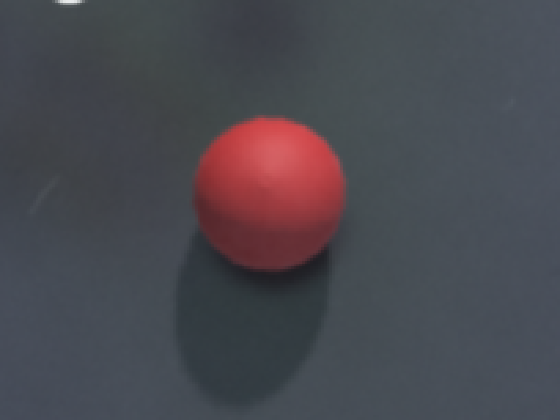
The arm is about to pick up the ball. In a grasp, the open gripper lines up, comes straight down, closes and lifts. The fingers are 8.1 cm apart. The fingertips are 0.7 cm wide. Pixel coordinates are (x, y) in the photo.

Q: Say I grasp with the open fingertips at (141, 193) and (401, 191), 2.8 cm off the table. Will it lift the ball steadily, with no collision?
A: Yes
